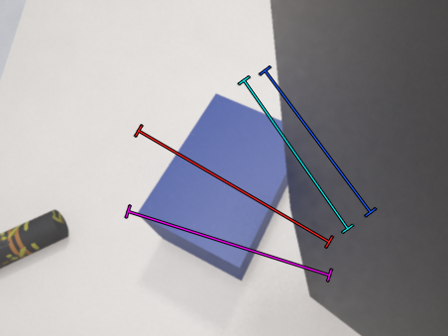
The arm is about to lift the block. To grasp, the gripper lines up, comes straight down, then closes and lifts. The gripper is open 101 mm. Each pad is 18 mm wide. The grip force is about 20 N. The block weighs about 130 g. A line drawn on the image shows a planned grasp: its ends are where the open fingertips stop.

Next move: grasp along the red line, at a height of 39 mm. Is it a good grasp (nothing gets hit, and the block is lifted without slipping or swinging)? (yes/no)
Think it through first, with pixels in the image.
Open fingertips: (138, 130) and (329, 241)
Way in: clear.
The fingers overlap it by 8 mm from their tips.
Width at the pads: 47 mm
Once gripped, the pads press on it about 5° from head-on.
Weight: about 130 g
Center of mass: (229, 189), 2 mm horizontally from the middle of where it's gripped
The pads can hold that.
Answer: yes
